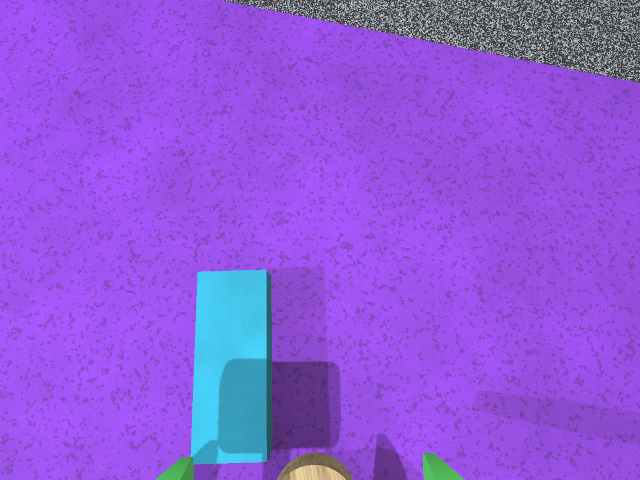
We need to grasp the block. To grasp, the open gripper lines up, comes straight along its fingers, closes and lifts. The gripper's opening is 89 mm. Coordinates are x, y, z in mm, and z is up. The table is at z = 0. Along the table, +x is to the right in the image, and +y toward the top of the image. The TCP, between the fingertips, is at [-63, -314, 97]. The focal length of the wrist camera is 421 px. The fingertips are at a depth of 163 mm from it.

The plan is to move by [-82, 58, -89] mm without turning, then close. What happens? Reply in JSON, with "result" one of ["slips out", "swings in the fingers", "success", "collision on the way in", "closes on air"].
{"result": "collision on the way in"}

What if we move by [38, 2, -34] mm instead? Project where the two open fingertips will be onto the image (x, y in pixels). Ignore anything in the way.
[296, 441] and [487, 438]

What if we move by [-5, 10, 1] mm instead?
[181, 438] and [408, 434]
